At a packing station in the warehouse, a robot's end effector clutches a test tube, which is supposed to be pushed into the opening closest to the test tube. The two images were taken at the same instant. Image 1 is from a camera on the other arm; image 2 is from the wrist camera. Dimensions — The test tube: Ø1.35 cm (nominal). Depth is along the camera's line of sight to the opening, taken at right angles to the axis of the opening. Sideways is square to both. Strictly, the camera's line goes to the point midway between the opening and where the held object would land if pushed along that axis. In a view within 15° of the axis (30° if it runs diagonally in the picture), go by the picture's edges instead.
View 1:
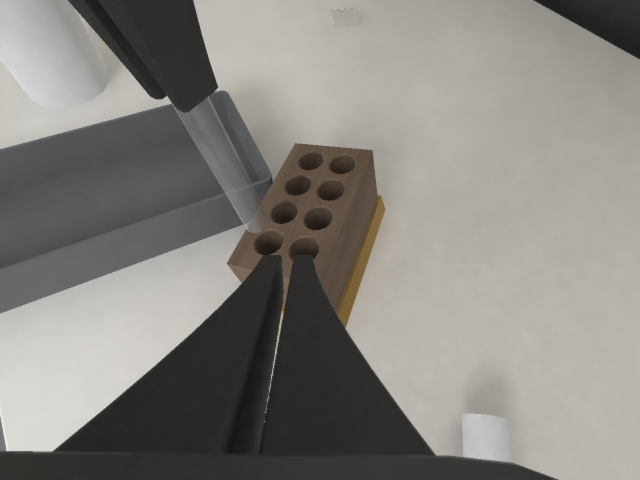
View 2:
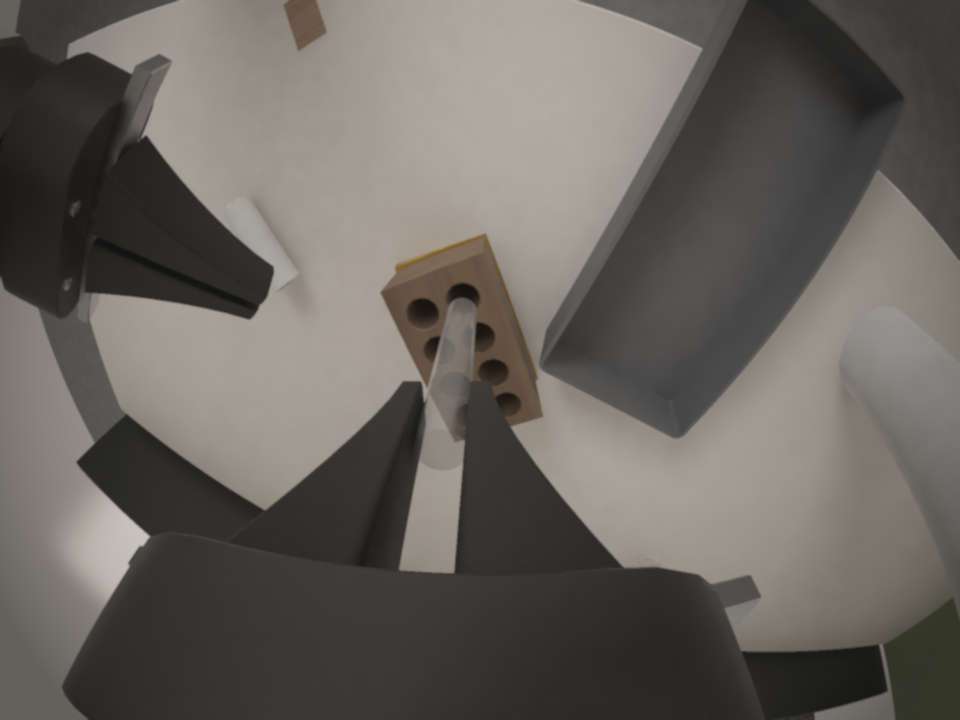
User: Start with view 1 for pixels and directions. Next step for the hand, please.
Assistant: It's lined up and straight, so guide it straight in.
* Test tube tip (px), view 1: (258, 224)
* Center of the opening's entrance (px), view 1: (268, 241)
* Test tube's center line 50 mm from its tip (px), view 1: (220, 155)
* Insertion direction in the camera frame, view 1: [0.20, 0.58, 0.79]
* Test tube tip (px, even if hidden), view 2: (462, 310)
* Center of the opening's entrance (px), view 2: (463, 299)
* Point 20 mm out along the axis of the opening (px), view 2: (460, 313)
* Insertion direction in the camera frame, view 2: [0.01, -0.45, 0.89]
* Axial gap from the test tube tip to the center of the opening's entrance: 17 mm
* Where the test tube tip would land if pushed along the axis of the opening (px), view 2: (464, 299)
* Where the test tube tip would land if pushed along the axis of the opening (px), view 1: (267, 241)
